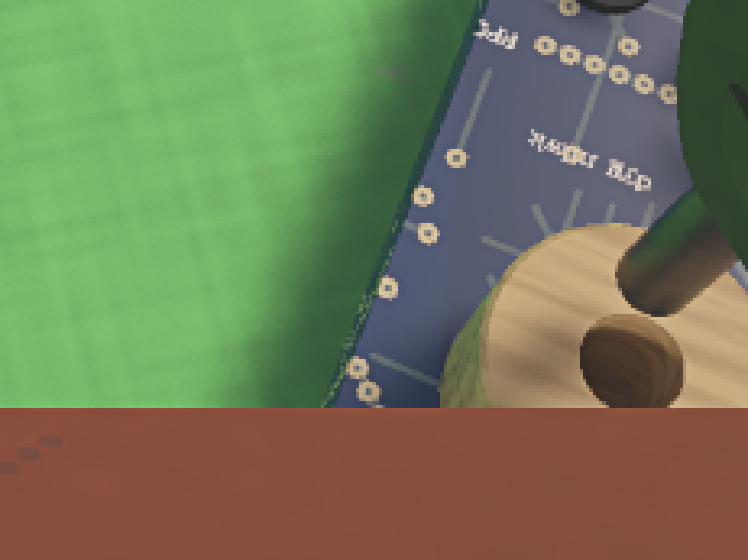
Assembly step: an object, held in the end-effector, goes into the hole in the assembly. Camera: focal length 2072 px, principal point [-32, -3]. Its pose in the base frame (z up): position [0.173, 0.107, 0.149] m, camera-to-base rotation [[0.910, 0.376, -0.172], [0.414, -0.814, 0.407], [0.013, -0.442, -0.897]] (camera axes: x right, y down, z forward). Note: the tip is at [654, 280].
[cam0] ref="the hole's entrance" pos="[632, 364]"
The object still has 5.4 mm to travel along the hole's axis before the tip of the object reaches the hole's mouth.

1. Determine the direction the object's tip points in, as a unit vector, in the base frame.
[-0.03, -0.01, -1.00]

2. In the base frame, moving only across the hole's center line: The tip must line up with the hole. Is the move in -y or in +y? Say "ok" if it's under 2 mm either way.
-y

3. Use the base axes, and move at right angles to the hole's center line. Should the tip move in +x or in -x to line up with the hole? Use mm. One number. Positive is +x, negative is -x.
1.3

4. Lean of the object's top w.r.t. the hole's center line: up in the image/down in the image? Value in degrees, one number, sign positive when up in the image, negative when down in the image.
0

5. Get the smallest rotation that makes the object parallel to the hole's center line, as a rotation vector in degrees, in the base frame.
[1, -2, 0]

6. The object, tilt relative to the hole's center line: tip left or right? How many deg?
Left, 2°

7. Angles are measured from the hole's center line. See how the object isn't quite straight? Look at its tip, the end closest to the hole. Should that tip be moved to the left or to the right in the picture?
Right

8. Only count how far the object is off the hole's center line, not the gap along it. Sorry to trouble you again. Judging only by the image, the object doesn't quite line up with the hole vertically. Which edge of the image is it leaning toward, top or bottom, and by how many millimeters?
Top, 3.7 mm

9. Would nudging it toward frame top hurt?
Yes
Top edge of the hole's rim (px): [624, 313]
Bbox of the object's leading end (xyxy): [616, 243, 692, 317]
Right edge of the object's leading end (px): [692, 280]
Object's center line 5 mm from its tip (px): [683, 252]
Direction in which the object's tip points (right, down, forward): [-0.05, 0.44, 0.90]
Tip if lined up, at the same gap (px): [659, 338]
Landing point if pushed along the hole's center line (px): [627, 307]
